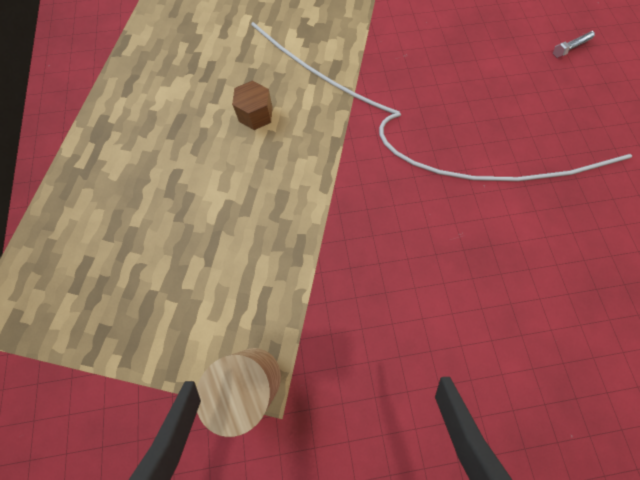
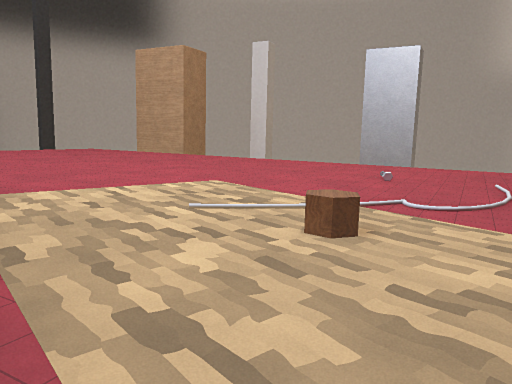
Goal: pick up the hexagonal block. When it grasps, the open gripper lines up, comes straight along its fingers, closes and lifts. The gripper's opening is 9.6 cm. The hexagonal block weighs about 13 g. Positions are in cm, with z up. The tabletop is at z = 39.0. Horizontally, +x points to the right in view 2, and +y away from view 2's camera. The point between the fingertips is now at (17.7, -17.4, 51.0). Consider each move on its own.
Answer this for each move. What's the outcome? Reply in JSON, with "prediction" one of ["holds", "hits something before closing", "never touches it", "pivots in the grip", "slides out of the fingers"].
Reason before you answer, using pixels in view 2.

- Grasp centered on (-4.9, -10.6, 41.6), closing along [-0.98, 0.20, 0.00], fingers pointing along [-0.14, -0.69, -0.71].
Open fingertips: (249, 191) and (420, 201)
Their height above the table: 2.6 cm
Way in: clear.
The fingers overlap it by 0.5 cm from their tips.
They meet a corner or a slope.
That's too steep for friction to hold.
Answer: {"prediction": "slides out of the fingers"}

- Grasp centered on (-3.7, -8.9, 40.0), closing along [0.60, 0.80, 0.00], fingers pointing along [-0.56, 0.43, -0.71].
Open fingertips: (305, 232) and (373, 208)
Their height above the table: 1.0 cm
Way in: clear.
The fingers overlap it by 1.6 cm from their tips.
Width at the pads: 3.2 cm
Once gripped, the pads press on it head-on.
Weight: about 13 g
Center of mass: (331, 212)
The pads can hold that.
Answer: {"prediction": "holds"}

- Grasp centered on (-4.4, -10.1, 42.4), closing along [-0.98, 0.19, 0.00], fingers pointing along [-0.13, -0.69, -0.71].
Open fingertips: (257, 177) and (425, 185)
Their height above the table: 3.4 cm
Way in: clear.
Between the pads: nothing. They close 0.6 cm short of it.
Answer: {"prediction": "never touches it"}
